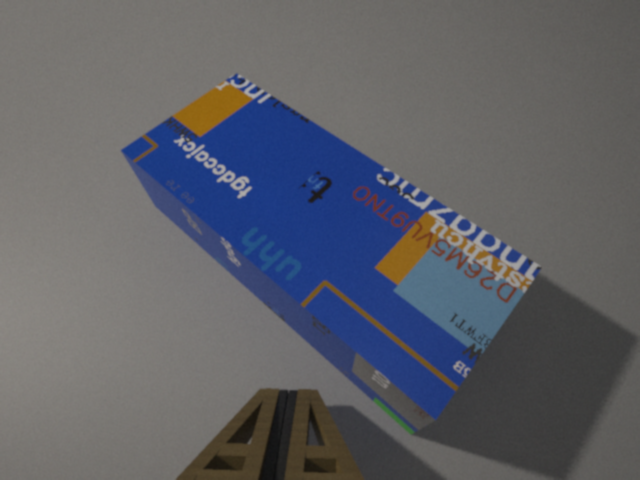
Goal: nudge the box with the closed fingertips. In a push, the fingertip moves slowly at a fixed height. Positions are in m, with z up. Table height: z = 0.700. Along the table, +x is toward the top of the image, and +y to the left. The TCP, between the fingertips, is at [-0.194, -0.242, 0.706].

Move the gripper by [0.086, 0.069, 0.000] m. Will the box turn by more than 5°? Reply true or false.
false
